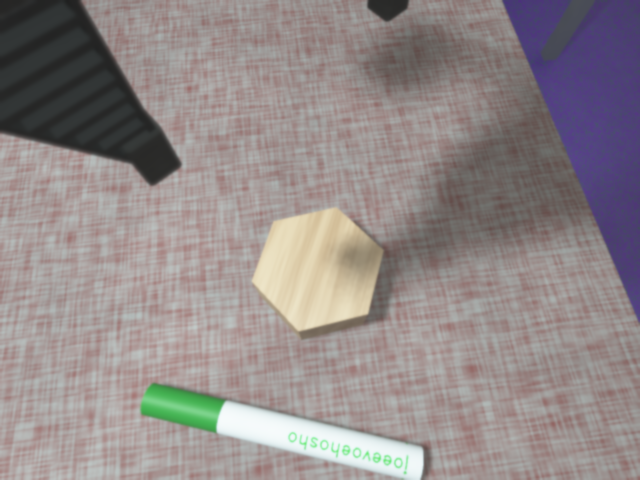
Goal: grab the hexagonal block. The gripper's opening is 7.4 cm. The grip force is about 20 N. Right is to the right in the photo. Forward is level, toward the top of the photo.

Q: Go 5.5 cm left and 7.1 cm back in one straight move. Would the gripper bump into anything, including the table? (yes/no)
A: no
